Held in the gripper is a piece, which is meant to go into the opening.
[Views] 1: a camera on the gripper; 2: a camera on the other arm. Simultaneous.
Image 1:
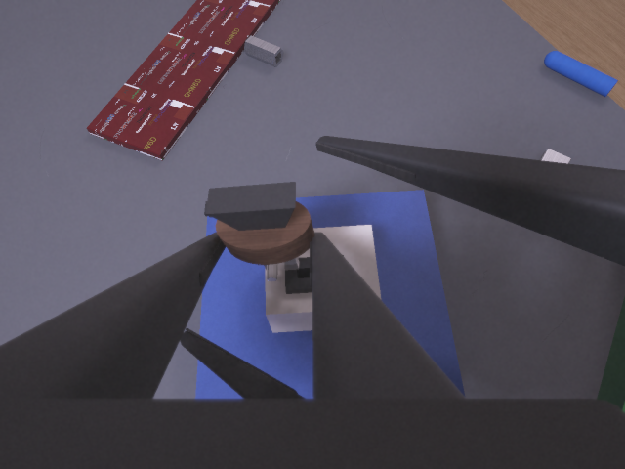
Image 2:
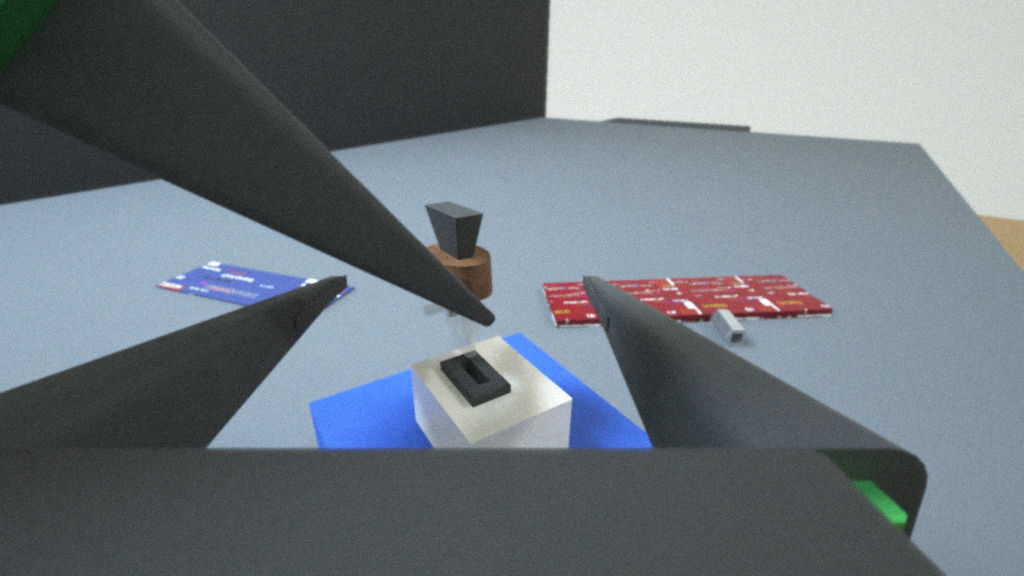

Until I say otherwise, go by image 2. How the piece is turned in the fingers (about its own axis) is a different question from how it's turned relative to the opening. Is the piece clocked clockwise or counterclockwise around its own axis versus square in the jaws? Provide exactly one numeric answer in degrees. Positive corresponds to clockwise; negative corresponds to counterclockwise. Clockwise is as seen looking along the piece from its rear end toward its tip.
0.0

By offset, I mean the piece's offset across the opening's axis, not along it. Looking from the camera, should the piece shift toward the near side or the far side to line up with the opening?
Near side

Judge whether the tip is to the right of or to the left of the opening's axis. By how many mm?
3.0 mm left

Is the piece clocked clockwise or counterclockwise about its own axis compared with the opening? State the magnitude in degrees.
2.9° clockwise

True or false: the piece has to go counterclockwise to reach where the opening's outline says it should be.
True.

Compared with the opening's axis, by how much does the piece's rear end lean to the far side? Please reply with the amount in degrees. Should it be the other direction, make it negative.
+5.0

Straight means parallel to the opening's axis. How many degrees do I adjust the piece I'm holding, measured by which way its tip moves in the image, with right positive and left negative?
-2.4°

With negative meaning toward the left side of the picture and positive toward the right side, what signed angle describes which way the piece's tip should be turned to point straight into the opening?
-2.4°
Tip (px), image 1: [283, 266]
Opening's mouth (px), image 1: [315, 272]
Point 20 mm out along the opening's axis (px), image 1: [313, 250]
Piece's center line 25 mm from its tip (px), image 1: [269, 238]
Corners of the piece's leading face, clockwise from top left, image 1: [268, 263], [298, 262], [298, 269], [267, 270]
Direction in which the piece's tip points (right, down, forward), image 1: [0.13, 0.46, 0.88]
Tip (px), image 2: [464, 349]
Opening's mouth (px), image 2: [474, 371]
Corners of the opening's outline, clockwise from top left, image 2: [458, 363], [469, 359], [490, 380], [478, 385]
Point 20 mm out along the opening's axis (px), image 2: [472, 320]
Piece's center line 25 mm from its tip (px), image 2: [459, 285]
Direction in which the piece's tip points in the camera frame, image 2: [0.05, 0.94, 0.34]
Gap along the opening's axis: 0.8 mm
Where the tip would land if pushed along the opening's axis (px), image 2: [464, 351]
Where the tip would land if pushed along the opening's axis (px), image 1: [283, 267]
